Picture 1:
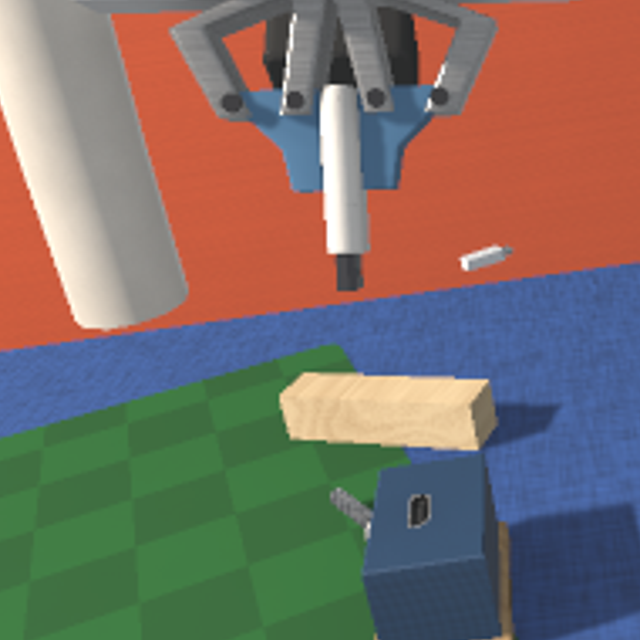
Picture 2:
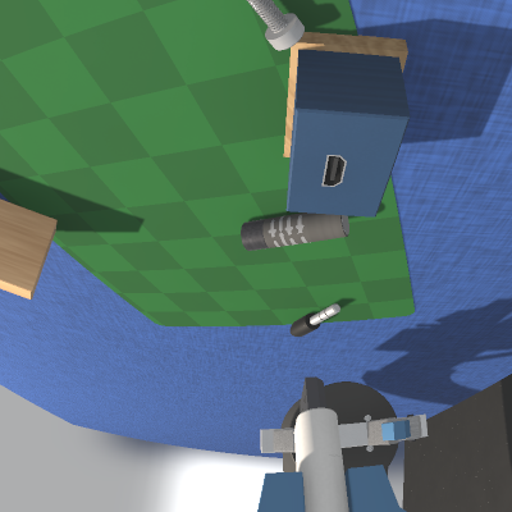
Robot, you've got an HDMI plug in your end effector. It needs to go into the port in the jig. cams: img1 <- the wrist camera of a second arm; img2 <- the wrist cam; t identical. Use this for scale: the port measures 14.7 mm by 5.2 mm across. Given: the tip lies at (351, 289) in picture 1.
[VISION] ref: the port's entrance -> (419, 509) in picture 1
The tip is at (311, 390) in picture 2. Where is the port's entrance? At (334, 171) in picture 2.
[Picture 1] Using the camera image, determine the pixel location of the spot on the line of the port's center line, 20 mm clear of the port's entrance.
(405, 448)
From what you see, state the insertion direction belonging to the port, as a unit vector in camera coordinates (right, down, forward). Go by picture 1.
[0.14, 0.90, 0.41]
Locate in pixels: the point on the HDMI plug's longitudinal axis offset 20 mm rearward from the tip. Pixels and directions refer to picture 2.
(318, 464)
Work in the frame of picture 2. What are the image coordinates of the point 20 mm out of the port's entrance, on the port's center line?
(334, 226)
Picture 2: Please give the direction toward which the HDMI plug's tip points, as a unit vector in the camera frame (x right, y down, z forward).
[0.00, -0.52, 0.86]
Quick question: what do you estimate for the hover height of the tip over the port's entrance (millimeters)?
67
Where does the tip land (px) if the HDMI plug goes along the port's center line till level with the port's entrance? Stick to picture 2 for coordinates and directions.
(320, 172)
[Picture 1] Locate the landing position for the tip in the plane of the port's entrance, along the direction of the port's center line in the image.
(404, 514)
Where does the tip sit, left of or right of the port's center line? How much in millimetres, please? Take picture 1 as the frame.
4 mm left
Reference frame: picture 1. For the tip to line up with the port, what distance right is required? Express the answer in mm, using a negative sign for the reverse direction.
4
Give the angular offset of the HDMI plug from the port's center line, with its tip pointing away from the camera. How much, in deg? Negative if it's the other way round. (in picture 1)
-16
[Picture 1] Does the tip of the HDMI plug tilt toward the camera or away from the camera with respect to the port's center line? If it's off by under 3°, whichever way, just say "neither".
Toward
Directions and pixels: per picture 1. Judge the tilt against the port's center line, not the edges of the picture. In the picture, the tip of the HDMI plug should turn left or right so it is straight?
right
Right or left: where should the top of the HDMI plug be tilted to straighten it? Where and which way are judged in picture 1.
left
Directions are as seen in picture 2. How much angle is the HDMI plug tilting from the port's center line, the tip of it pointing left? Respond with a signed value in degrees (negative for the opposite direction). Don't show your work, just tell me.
8
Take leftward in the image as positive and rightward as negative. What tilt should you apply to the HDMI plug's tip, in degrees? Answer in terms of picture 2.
-8°
